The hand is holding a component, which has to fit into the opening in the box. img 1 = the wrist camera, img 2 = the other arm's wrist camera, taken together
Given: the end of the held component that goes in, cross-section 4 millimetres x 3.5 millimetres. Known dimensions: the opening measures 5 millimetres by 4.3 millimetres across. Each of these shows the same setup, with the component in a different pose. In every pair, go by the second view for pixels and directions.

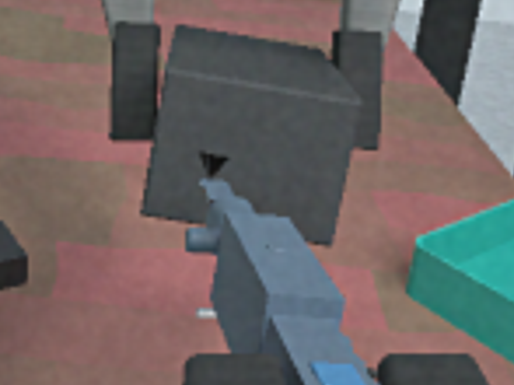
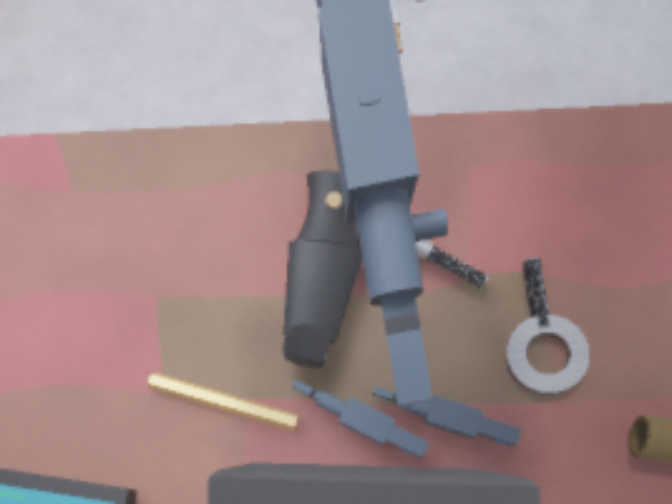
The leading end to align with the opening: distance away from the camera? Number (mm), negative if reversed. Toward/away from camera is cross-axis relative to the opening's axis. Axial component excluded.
-1

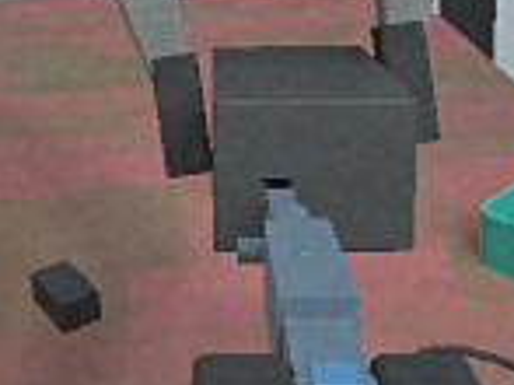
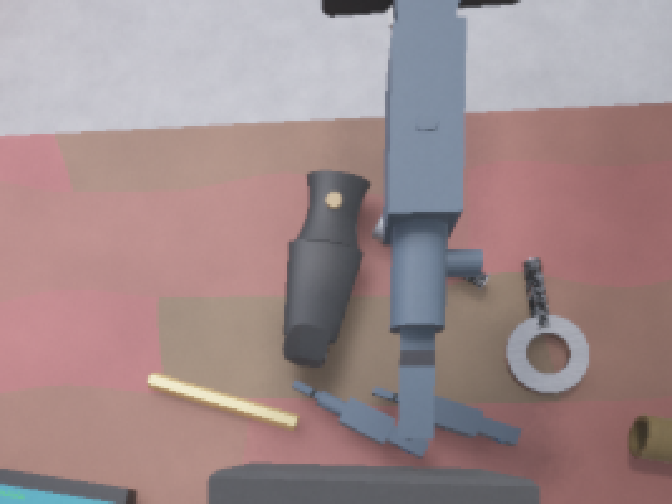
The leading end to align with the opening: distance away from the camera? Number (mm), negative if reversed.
0
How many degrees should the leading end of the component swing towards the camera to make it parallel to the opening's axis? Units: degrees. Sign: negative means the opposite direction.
0
